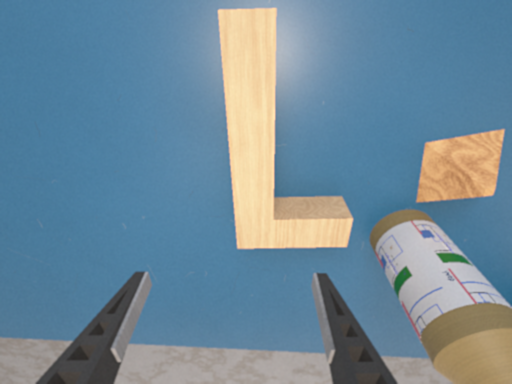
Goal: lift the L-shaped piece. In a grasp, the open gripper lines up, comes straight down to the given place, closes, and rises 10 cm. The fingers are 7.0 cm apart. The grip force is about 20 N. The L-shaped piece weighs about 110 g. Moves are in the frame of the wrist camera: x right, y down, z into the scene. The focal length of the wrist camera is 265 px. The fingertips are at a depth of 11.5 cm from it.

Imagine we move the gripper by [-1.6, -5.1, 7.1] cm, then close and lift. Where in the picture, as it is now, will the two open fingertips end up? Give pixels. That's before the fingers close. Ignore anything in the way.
[167, 171] and [267, 172]

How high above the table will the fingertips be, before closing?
1.8 cm

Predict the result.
A finger hits the L-shaped piece on the way in.
